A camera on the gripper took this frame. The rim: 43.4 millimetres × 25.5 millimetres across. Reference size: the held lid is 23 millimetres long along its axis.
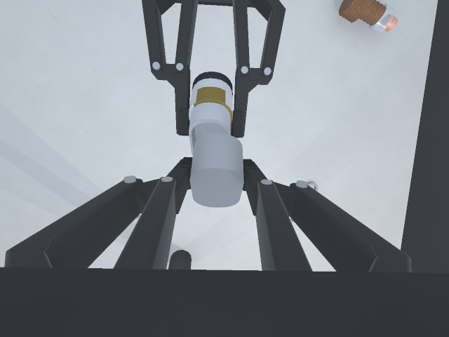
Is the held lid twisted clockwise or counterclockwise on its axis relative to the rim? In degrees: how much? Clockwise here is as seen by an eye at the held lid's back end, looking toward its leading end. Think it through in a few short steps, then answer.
Across its leading end, its midline runs from (195, 157) to (240, 159)
Matched to the rim, that would run from (195, 157) to (240, 159)
So it's rolled about 0°
Answer: 0°
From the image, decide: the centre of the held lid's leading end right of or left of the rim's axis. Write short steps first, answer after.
Leading end at (218, 158), rim at (209, 144)
Gap along the axis ≈ 11.4 mm
Pushed straight on, it lands at (218, 144)
Its miss has a component of 8.7 px right
Scale that way ≈ 1.53 px/mm
Offset = 8.7 / 1.53 = 5.7 mm
Answer: right
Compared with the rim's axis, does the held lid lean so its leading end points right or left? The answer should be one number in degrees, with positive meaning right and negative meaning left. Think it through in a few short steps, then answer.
Leading end at (218, 158)
20 mm back along its center line: (216, 187)
If it were straight, that would be at (217, 187)
The difference has a component of 0.2 px left
At about 1.76 px/mm, that's 0.2 / 1.76 = 0.1 mm
Its back end leans asin(0.1 / 20) = 0° that way
Answer: 0
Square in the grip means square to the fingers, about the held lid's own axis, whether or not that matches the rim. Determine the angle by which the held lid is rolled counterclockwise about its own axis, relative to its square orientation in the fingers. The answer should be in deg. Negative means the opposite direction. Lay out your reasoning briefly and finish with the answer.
Across its leading end, its midline runs from (195, 157) to (240, 159)
Square in the fingers, that would run from (195, 157) to (240, 159)
So it's rolled about 0°
Answer: 0
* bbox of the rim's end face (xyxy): [188, 119, 230, 163]
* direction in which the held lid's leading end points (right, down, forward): [0.02, -0.83, 0.56]
